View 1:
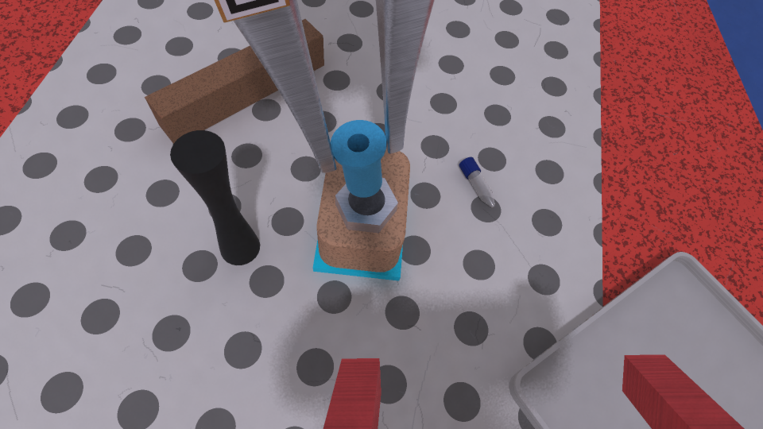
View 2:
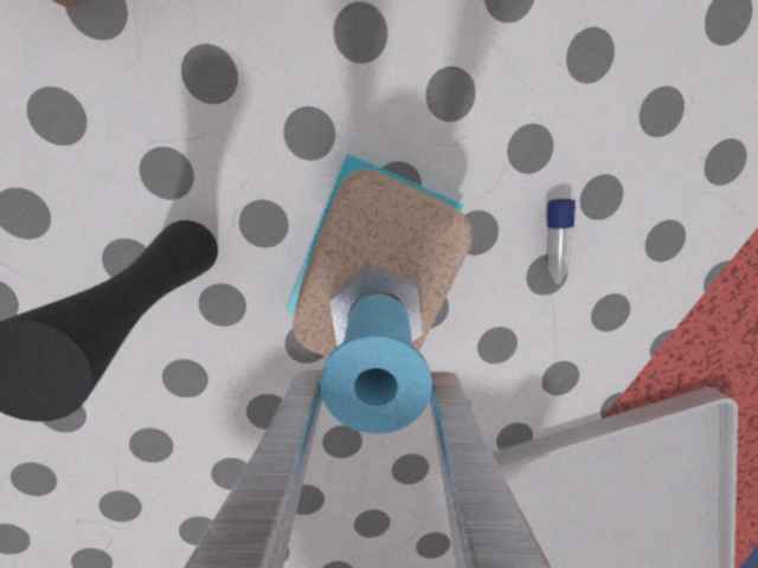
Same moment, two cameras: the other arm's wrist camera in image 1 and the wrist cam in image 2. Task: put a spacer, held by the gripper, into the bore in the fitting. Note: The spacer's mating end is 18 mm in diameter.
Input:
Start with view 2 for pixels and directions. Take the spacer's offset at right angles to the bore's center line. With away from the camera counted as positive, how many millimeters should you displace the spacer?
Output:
3.8 mm
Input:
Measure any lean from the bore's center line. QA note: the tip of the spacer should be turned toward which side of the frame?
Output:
Left
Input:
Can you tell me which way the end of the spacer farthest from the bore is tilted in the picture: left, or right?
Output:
Left
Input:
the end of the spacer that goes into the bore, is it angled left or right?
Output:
right
